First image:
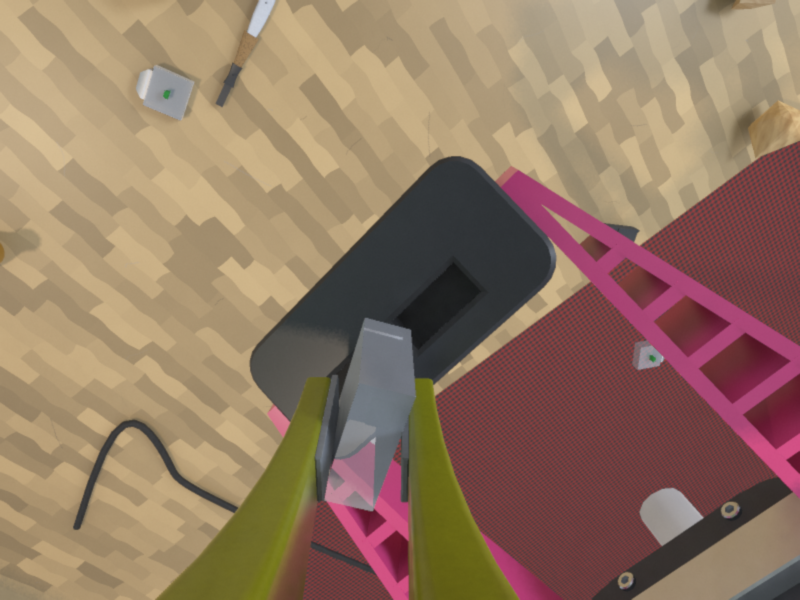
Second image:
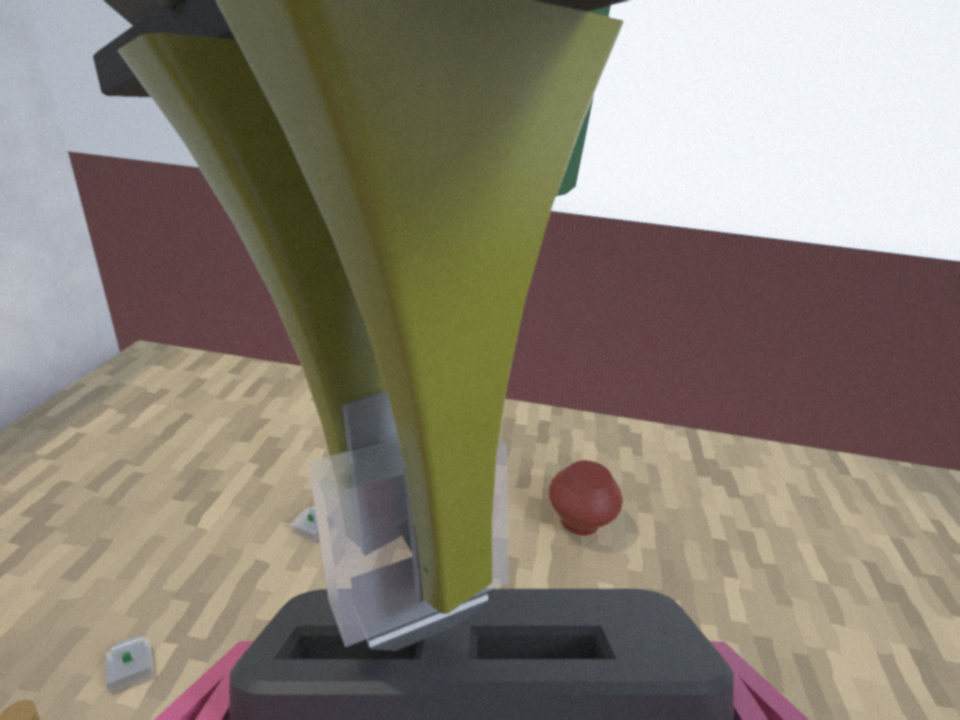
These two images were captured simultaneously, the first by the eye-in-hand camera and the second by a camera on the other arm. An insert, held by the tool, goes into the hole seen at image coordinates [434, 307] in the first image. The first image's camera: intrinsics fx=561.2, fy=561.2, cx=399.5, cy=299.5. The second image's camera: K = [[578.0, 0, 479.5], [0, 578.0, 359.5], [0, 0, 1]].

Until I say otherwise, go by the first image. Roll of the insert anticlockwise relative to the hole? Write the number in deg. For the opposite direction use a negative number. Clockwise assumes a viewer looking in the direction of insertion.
27
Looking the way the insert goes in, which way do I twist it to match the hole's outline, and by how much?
Clockwise, 27°
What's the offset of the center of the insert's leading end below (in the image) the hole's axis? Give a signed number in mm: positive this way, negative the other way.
10
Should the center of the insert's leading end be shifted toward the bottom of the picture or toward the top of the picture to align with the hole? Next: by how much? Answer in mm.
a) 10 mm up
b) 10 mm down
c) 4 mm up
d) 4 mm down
a
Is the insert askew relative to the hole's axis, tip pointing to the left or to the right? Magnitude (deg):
Left, 13°
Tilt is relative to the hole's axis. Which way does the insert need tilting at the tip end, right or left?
Right
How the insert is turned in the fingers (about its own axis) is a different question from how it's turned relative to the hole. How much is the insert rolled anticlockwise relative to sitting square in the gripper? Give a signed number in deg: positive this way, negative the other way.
-16
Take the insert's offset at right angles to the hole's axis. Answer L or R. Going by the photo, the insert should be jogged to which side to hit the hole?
R
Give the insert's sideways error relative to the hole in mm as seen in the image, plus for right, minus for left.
-12 mm
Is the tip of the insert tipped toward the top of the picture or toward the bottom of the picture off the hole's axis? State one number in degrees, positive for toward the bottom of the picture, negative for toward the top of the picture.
-16
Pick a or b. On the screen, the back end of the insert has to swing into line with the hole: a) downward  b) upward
b
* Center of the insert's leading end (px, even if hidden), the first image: [371, 359]
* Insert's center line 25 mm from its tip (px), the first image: [366, 443]
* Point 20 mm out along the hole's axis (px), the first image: [413, 327]
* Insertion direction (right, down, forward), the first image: [0.22, -0.14, 0.97]
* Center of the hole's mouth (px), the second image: [539, 641]
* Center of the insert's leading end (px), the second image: [423, 626]
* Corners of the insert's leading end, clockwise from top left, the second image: [385, 628], [448, 604], [460, 623], [395, 650]
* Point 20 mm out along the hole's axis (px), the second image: [539, 492]
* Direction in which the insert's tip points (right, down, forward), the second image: [0.03, 0.94, 0.34]
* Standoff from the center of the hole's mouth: 2 mm
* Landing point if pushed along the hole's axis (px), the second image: [423, 638]
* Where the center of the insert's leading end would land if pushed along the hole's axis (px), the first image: [373, 357]
